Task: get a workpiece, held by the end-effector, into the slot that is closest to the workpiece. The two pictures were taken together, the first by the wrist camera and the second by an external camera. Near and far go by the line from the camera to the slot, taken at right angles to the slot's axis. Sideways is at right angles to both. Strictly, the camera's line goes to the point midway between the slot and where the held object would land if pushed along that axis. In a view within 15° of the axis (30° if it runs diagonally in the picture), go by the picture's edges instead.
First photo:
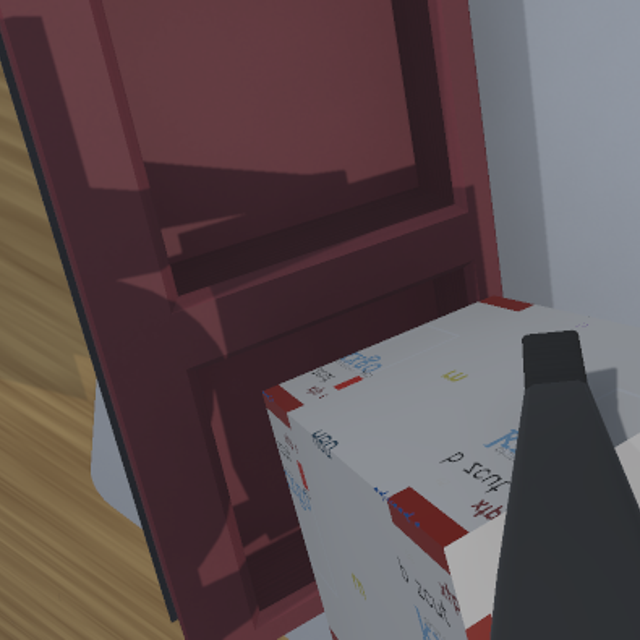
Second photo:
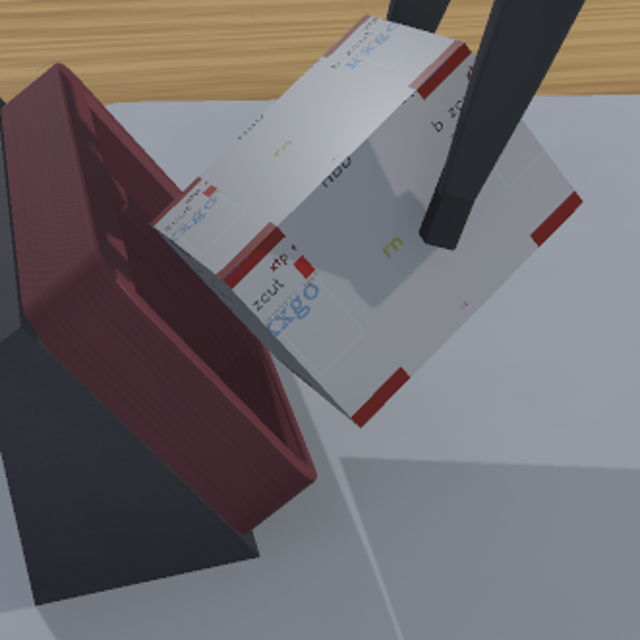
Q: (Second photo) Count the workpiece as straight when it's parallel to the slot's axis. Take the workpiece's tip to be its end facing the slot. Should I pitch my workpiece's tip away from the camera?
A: Yes.
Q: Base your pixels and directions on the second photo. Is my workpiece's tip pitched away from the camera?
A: No.
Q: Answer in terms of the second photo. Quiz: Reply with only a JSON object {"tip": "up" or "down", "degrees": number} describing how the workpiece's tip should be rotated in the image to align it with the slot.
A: {"tip": "up", "degrees": 6}
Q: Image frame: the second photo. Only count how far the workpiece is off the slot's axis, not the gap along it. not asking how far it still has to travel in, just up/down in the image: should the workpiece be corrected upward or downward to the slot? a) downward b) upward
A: b
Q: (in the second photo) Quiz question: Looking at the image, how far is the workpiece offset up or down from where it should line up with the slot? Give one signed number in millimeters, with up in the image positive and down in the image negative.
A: -7.7 mm
